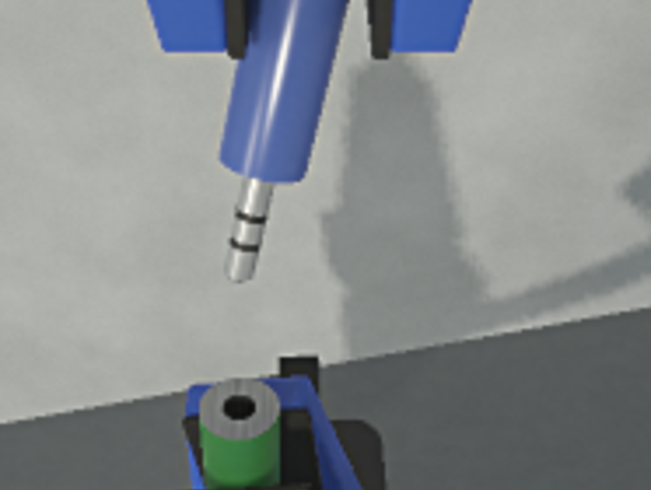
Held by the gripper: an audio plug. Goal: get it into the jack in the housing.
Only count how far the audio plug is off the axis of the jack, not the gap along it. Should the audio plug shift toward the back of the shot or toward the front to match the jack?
Toward the front

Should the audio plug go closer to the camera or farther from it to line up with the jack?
Closer

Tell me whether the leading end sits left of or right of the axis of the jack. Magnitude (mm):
0.5 mm right

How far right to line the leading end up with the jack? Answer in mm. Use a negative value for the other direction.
-0.5

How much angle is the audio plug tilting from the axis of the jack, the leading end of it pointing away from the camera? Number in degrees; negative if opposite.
-11

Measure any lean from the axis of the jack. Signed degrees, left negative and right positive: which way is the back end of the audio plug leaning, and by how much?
+13°

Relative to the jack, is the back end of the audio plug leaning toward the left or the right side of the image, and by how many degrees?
Toward the right side, 13 degrees

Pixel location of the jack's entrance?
[239, 407]

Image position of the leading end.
[237, 277]

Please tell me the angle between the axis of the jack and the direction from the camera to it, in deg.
41

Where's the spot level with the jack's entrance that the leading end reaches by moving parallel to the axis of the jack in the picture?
[242, 388]
